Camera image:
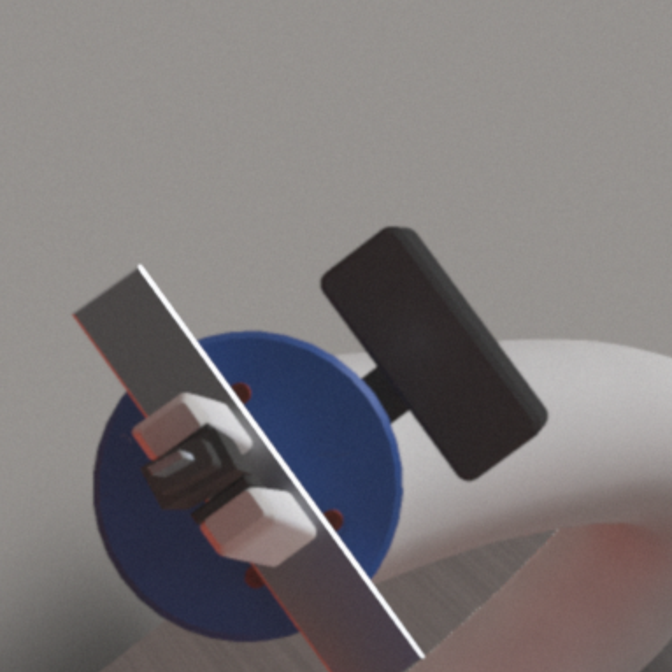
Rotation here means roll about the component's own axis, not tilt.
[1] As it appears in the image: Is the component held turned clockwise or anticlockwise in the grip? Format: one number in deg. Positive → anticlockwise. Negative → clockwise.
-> -7.5

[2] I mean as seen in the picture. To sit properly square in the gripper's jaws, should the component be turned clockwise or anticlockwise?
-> anticlockwise

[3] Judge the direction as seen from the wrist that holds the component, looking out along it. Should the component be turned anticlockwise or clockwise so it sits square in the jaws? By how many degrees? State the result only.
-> 7.5° clockwise

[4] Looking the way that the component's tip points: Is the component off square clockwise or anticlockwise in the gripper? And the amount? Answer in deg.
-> 7.5° anticlockwise
